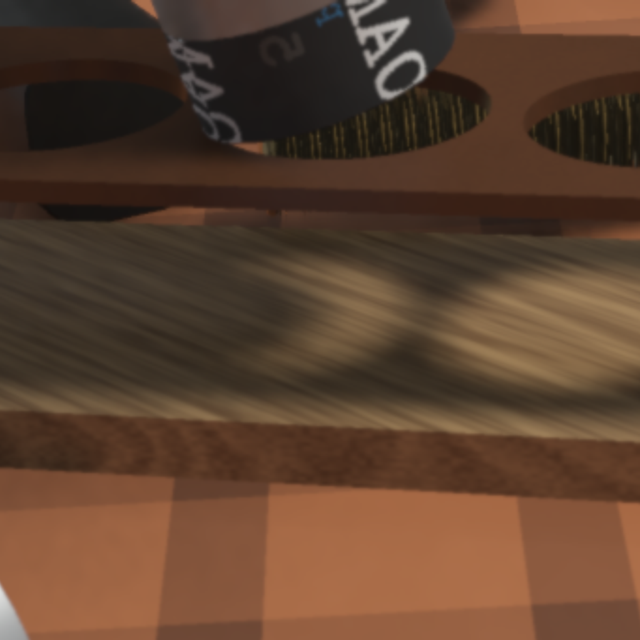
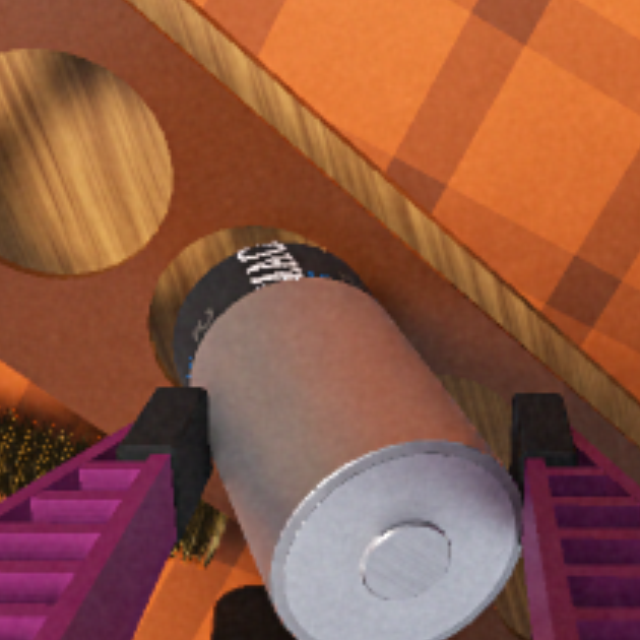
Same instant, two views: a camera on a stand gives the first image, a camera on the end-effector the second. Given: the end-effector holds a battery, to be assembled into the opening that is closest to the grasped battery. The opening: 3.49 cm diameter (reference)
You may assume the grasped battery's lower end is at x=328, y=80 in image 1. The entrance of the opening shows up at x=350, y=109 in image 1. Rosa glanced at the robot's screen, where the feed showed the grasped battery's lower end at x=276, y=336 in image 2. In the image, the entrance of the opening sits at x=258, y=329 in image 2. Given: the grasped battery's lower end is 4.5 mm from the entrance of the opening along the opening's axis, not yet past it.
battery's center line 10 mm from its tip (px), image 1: x=300, y=5
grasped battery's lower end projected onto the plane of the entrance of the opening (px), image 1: x=330, y=115

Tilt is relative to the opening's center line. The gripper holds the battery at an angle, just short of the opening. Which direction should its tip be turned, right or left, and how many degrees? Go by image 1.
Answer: Left, 16 degrees

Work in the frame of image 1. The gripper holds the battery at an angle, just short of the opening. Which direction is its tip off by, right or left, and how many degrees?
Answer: Right, 16 degrees
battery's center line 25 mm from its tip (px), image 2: x=320, y=412
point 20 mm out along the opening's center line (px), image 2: x=255, y=376

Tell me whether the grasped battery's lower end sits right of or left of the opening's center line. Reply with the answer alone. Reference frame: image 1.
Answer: left
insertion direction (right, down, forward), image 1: [0.06, 0.87, 0.48]

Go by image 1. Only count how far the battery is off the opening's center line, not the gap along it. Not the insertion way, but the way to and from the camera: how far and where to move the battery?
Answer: 2 mm farther from the camera
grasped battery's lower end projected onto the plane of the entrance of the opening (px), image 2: x=276, y=327

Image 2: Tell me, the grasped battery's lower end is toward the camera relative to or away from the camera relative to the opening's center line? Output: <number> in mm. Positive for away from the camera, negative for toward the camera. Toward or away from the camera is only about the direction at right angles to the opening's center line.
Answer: -1

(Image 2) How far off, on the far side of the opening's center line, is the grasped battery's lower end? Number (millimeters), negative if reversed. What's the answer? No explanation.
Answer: -1
